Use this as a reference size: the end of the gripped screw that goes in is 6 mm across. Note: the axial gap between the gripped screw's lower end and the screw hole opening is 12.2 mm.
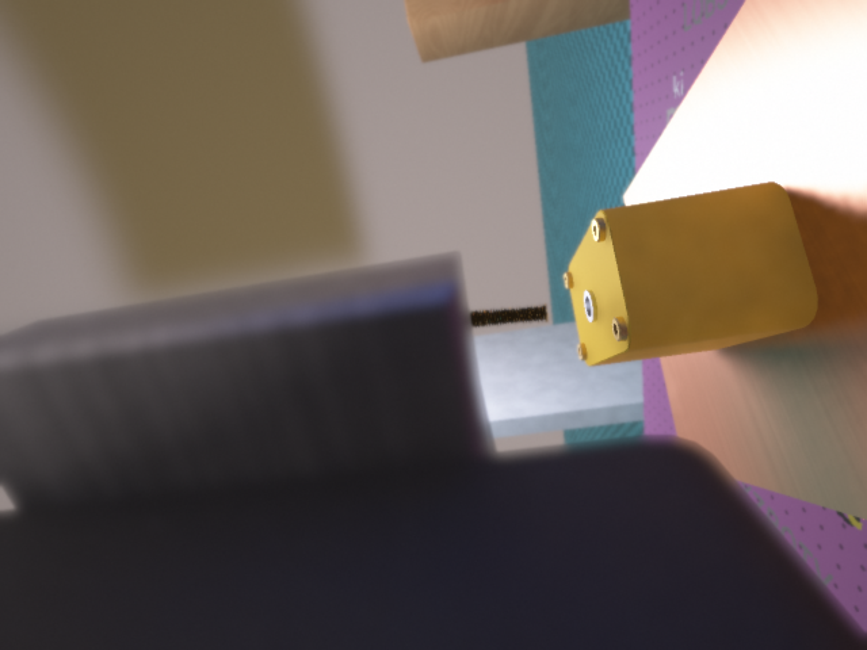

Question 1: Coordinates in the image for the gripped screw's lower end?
(547, 312)

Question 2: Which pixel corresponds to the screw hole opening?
(588, 306)

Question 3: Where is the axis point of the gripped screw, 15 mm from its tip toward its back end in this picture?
(497, 317)

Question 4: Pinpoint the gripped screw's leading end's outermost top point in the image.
(546, 303)

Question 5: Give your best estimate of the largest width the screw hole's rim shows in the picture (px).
22

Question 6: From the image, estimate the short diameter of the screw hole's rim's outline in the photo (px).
5

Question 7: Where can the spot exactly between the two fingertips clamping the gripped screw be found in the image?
(445, 317)

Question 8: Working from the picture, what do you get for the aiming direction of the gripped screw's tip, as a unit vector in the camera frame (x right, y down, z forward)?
[0.98, -0.08, -0.19]

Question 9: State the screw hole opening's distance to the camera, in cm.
14.4 cm

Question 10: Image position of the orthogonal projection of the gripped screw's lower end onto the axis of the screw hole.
(547, 312)

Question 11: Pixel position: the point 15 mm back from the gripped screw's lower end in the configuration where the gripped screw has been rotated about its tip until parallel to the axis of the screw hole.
(497, 320)

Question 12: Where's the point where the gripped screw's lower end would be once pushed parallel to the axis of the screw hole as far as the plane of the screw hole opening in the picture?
(588, 306)

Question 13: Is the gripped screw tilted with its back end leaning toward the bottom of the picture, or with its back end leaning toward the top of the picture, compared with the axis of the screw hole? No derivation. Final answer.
up

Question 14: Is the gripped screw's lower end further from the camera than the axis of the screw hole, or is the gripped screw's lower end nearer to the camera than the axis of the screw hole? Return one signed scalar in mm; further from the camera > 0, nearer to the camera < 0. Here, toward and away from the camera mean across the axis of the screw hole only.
-0.1

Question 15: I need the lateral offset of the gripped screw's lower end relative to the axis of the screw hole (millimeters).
0.1

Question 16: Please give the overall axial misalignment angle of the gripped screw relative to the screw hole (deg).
6
